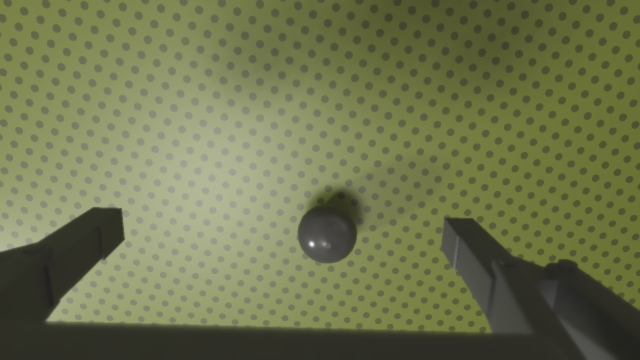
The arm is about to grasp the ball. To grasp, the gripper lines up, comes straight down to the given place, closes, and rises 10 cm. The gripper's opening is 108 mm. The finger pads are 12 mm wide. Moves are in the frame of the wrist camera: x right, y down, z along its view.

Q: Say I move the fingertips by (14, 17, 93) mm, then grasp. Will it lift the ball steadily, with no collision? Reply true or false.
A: false
